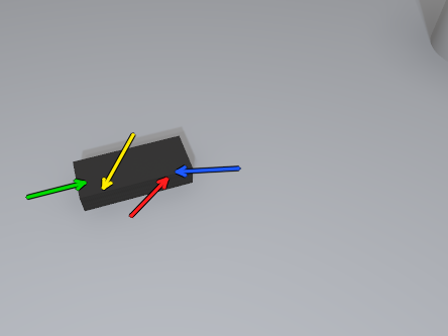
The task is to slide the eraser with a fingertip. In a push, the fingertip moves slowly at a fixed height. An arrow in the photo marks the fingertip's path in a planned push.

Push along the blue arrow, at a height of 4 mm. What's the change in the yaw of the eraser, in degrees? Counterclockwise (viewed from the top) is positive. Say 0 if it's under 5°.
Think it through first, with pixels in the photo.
The push goes from [238, 168] to [177, 171].
In the photo, it goes mostly left.
The center of mass is at [133, 172].
The push's line passes through the center of mass.
Pushing left, through the center of mass, slides it with almost no turn.
Answer: 0
